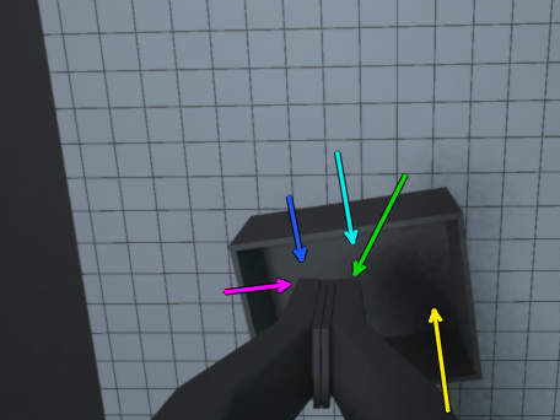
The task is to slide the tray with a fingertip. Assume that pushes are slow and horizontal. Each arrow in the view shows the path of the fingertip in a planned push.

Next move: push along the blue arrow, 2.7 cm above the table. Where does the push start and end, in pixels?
From (289, 197) to (301, 259)

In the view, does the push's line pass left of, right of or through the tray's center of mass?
Left of it

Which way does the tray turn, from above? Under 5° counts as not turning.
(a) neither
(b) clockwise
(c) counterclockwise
c
